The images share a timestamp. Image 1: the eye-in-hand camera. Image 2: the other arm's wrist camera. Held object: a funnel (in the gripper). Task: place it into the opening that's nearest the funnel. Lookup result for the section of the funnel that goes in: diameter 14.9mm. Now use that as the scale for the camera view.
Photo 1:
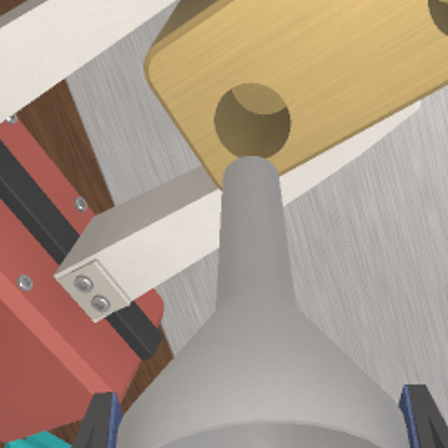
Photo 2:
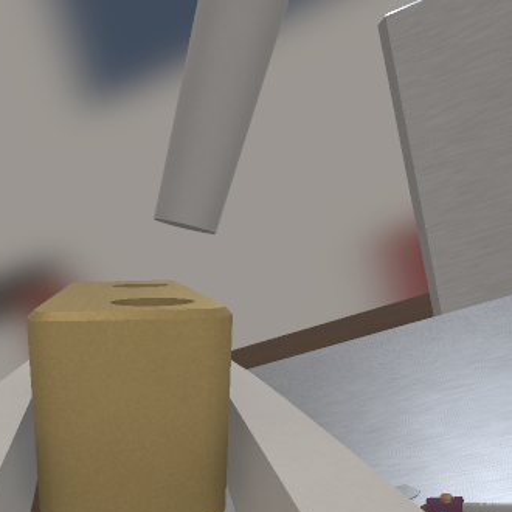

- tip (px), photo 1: (250, 180)
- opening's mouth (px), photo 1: (252, 123)
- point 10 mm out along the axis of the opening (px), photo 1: (247, 142)
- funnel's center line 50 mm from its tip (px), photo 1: (258, 367)
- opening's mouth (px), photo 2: (151, 301)
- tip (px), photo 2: (184, 226)
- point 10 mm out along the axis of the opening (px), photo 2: (151, 249)
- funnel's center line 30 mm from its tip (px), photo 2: (230, 47)
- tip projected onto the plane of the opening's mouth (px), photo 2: (183, 302)
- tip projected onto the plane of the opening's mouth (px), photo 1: (257, 152)

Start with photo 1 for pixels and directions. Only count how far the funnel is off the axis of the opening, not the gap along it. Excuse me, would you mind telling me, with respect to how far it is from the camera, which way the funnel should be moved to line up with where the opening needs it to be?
Nearer the camera

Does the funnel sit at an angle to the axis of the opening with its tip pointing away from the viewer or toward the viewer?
toward

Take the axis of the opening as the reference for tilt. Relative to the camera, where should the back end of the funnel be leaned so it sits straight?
Toward the camera

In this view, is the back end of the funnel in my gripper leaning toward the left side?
No

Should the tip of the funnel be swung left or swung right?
It should be swung right.

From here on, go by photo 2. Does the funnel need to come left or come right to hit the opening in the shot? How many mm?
Left, 6 mm

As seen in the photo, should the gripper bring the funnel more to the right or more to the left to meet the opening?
It should bring it more to the left.
